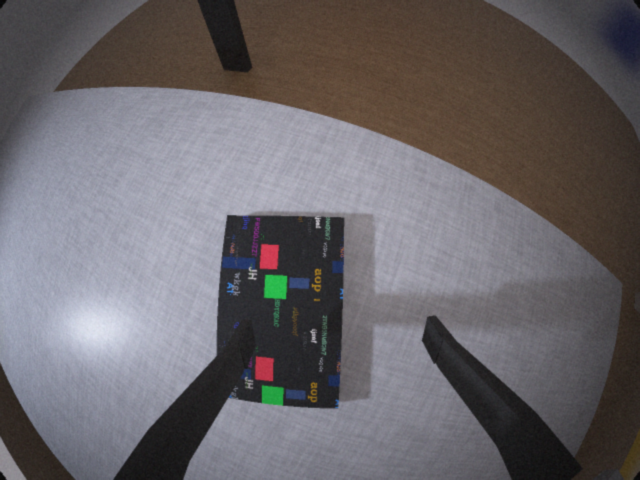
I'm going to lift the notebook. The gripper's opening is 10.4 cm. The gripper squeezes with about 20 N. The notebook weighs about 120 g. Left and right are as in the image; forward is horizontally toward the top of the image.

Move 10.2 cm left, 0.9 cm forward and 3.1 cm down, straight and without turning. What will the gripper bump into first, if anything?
The notebook

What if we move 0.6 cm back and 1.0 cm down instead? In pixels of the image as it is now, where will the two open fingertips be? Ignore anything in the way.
[257, 339] and [418, 336]

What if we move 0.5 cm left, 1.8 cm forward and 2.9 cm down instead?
[258, 302] and [401, 300]

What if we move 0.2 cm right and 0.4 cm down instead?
[257, 331] and [424, 328]
